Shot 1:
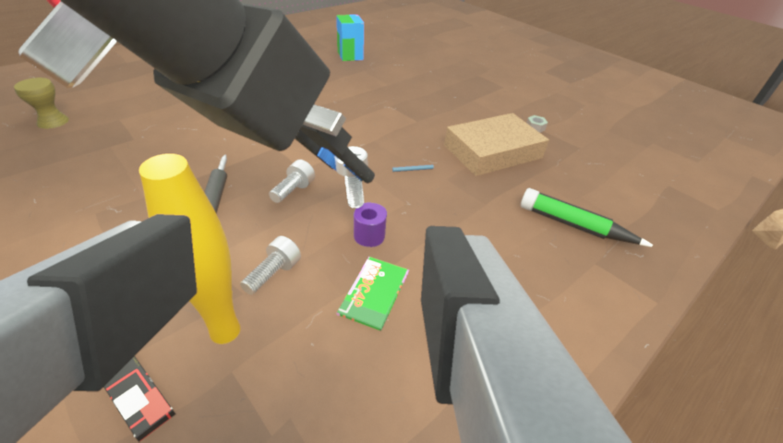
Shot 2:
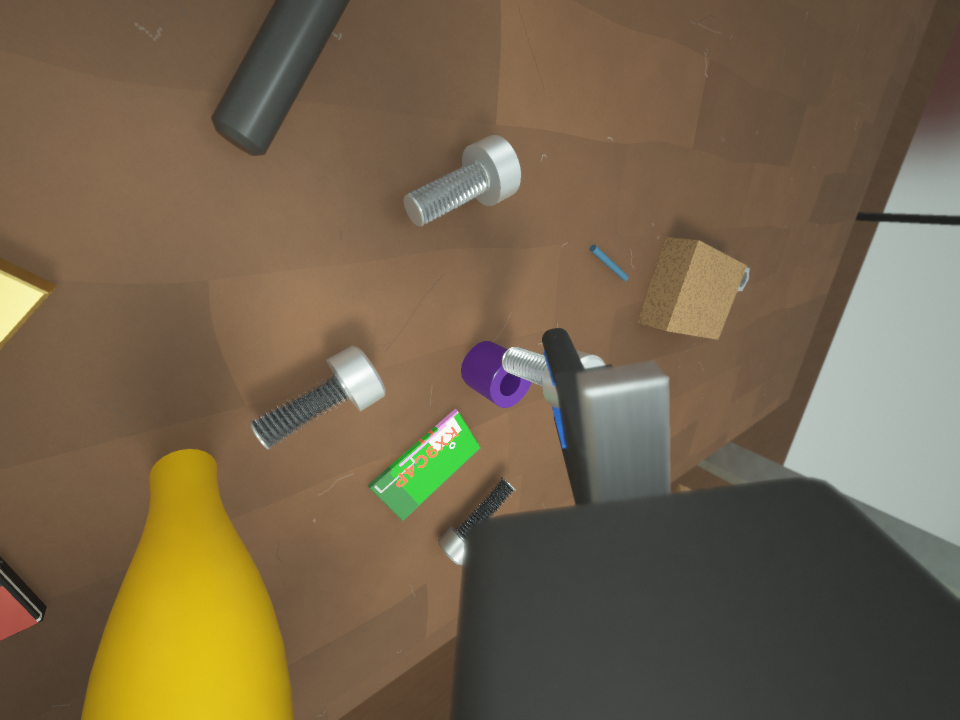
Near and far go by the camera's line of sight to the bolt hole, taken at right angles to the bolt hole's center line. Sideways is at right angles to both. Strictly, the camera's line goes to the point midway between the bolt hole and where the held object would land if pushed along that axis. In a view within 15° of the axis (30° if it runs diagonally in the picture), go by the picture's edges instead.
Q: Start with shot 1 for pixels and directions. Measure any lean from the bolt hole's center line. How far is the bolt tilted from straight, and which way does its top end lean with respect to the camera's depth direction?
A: 4 degrees, top end away from the camera
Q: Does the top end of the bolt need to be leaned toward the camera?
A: Yes
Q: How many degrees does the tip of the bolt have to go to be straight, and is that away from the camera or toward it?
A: 4°, away from the camera
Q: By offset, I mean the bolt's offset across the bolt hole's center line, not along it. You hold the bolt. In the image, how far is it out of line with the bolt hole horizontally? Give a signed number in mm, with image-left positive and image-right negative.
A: +10 mm
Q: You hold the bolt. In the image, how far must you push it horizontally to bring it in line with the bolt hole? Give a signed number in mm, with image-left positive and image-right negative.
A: -10 mm
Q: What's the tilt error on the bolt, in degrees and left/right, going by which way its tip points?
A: 5° right
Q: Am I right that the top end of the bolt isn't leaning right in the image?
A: Yes
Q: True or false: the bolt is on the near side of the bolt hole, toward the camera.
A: False
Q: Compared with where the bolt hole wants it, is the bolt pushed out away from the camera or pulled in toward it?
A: Pushed out
